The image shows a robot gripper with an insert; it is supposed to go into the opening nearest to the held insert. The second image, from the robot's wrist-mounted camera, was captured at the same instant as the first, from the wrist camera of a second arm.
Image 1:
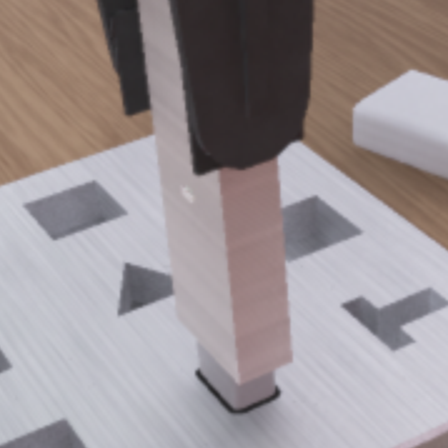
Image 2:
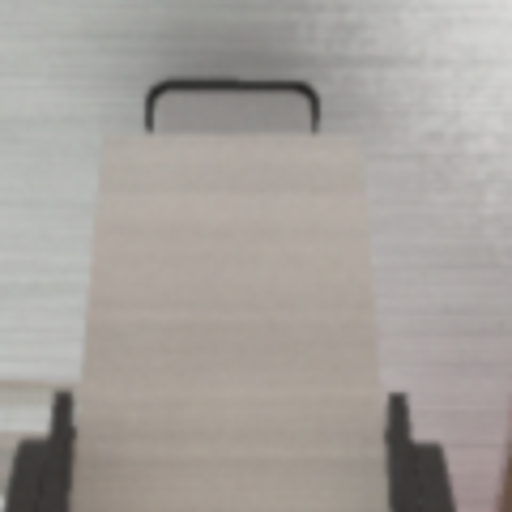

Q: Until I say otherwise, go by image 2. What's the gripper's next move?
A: It's lined up and straight, so guide it straight in.

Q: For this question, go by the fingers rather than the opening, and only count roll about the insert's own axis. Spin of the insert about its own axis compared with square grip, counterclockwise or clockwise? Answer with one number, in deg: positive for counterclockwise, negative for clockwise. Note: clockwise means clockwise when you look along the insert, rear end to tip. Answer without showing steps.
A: 0

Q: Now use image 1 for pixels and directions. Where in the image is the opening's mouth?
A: x=237, y=382

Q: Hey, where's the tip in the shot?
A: x=237, y=381

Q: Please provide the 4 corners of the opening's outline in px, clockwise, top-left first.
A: x=190, y=370, x=241, y=349, x=286, y=395, x=233, y=418

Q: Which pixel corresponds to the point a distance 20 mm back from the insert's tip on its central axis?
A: x=229, y=299

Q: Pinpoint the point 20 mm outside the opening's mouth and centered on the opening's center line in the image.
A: x=229, y=299

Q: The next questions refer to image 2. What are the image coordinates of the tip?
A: x=232, y=131

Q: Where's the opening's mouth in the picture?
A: x=232, y=130

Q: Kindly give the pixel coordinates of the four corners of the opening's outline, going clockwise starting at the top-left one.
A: x=144, y=79, x=320, y=80, x=316, y=179, x=147, y=178

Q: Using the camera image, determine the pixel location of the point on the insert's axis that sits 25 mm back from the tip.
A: x=231, y=270

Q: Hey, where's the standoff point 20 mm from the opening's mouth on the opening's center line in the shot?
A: x=231, y=238

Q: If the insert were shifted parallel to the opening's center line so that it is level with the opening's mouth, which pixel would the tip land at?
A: x=232, y=130

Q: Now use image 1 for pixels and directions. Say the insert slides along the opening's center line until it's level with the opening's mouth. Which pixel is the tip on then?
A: x=237, y=382

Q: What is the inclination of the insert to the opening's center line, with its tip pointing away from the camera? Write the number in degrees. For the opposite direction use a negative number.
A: 0
